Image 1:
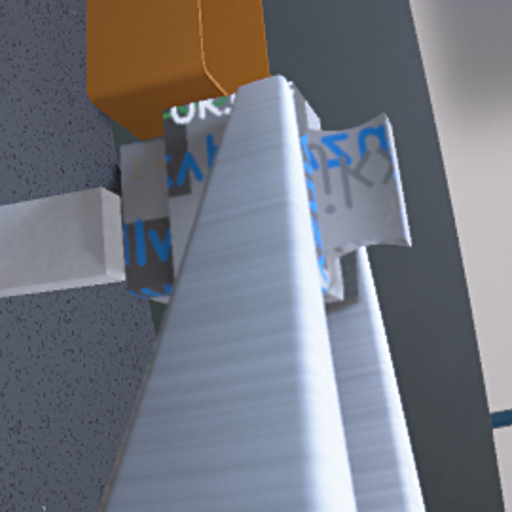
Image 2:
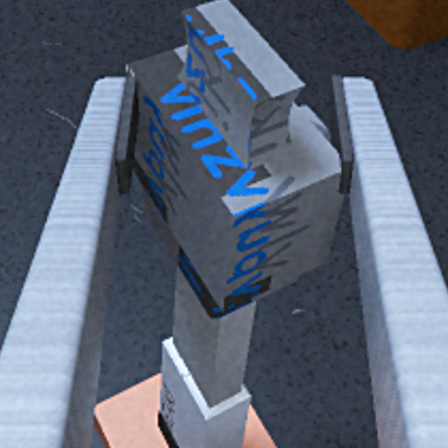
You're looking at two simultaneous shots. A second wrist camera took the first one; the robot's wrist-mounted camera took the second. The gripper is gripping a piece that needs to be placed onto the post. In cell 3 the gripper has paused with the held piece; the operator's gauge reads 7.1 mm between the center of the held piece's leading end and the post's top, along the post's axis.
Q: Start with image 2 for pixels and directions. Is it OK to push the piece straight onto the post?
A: Yes. It's lined up and straight, so slide it straight on.
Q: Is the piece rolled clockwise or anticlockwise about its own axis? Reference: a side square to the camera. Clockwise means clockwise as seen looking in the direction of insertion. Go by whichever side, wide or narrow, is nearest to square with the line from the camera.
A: anticlockwise
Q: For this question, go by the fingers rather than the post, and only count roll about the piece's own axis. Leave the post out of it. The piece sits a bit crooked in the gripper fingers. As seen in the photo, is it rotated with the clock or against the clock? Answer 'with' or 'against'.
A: against
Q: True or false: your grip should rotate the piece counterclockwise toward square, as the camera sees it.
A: False
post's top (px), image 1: (113, 234)
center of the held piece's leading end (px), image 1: (144, 226)
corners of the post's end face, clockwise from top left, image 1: (101, 186), (119, 196), (125, 280), (106, 274)
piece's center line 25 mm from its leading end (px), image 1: (261, 205)
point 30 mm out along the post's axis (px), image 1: (251, 209)
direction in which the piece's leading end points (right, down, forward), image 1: [-0.96, 0.20, 0.18]
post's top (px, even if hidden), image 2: (217, 264)
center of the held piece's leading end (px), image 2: (218, 241)
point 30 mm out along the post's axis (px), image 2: (227, 167)
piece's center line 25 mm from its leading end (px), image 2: (228, 157)
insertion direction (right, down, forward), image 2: [-0.08, 0.78, 0.63]
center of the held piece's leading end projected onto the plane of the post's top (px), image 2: (216, 262)
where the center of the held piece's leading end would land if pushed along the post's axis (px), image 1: (113, 232)
